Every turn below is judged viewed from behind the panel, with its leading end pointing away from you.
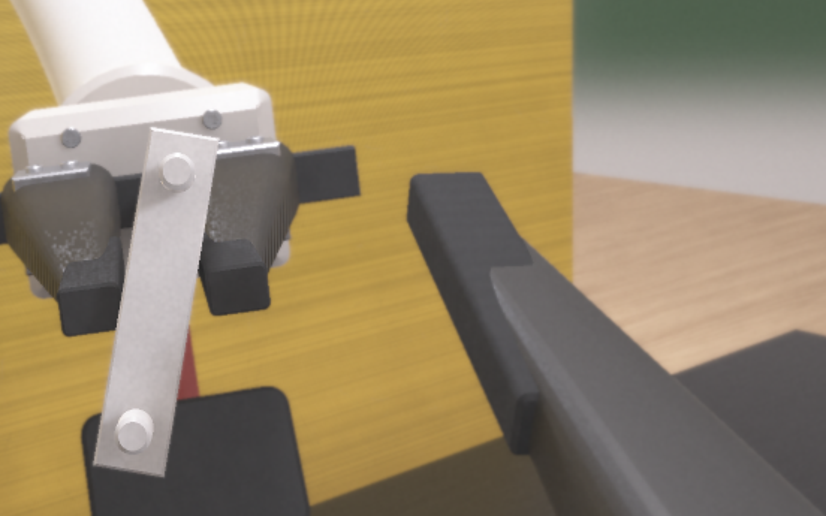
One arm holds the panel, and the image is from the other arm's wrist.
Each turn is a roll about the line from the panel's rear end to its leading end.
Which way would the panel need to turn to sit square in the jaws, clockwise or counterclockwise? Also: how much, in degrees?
clockwise, 17.1°
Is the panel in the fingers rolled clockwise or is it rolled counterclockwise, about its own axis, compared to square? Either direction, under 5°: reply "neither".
counterclockwise
